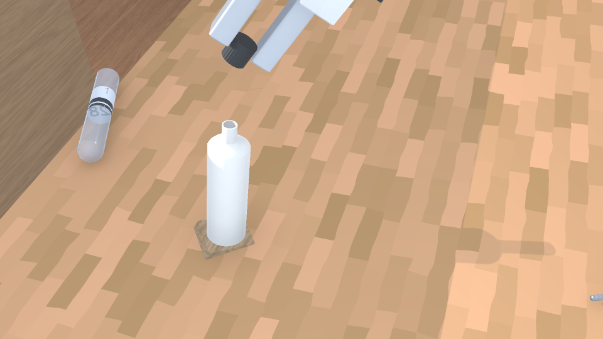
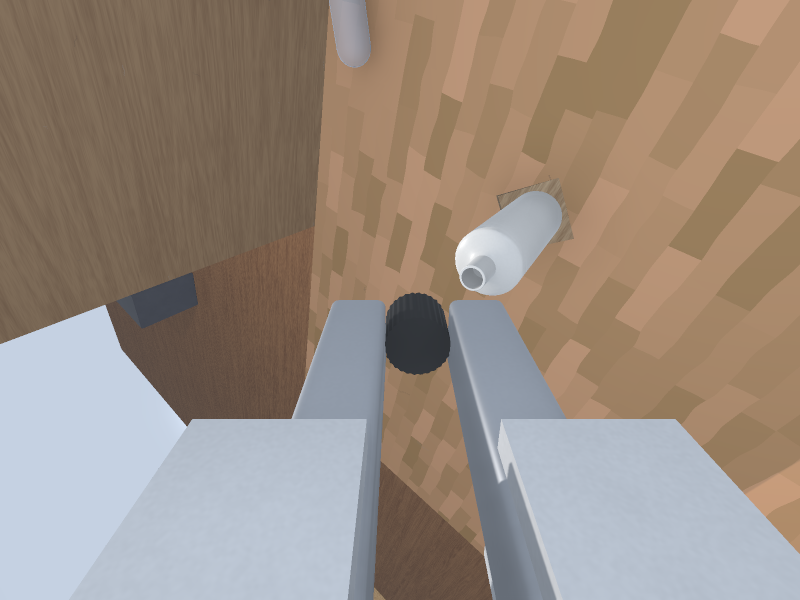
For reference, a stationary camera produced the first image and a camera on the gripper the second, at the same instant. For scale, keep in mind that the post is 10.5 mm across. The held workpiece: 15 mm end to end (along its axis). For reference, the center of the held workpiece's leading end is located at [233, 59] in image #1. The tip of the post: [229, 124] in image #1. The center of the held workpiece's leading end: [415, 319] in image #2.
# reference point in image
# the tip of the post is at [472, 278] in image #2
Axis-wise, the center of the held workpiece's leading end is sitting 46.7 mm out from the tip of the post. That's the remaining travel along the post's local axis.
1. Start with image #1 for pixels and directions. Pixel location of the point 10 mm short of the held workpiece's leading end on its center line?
[241, 47]
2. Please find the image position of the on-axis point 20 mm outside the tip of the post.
[230, 99]
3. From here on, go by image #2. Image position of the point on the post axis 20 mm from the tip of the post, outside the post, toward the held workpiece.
[451, 299]
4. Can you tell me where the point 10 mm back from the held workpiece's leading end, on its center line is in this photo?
[416, 336]
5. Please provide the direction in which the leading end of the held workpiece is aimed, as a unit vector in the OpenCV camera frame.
[0.00, -0.40, 0.92]
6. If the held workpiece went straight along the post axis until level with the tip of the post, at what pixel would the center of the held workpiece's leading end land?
[473, 266]
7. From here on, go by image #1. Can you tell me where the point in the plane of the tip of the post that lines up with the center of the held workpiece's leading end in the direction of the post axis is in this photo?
[230, 120]
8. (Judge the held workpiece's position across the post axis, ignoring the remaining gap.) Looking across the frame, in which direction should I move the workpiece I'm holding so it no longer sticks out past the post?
To the left.
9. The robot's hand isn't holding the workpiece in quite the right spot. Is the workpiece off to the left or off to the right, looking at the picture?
It's off to the right.
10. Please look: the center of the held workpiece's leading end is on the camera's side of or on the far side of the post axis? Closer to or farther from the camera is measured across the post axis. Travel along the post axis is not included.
far side
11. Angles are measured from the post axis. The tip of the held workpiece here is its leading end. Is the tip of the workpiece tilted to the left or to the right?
The tip is tilted to the left.
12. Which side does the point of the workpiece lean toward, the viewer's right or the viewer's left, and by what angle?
The viewer's left, 30°
